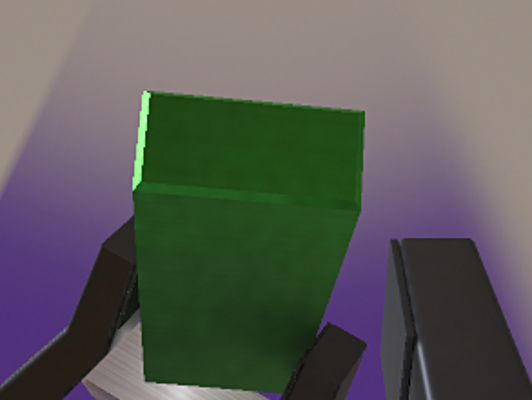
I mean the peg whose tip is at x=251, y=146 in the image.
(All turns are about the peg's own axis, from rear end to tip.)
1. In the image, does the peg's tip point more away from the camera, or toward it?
toward
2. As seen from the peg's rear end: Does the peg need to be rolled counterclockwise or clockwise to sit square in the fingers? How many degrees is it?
27° counterclockwise
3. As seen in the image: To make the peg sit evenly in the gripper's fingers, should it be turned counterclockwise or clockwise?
clockwise
